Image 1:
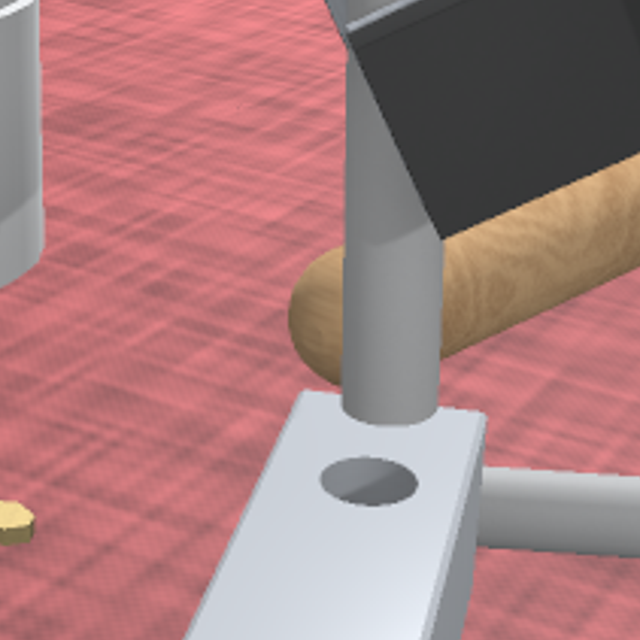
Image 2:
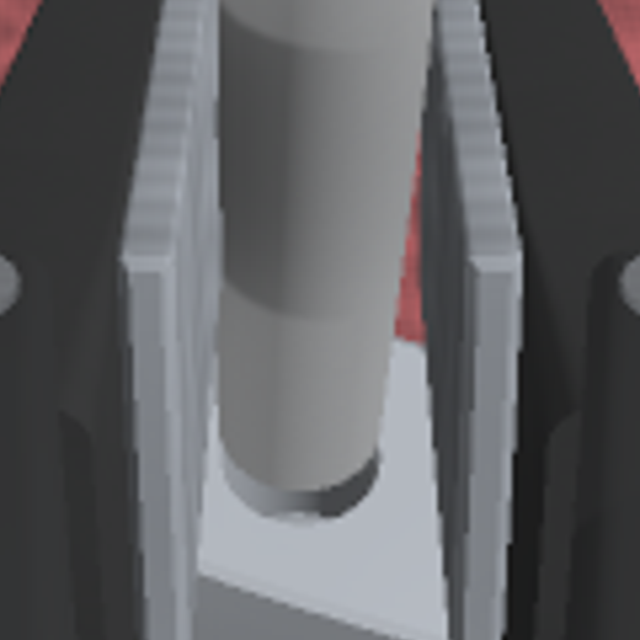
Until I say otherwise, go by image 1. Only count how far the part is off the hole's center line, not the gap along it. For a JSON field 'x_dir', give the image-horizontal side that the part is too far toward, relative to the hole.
right
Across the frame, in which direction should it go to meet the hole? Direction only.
left
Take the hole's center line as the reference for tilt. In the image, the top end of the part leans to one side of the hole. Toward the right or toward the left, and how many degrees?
Toward the left, 2°
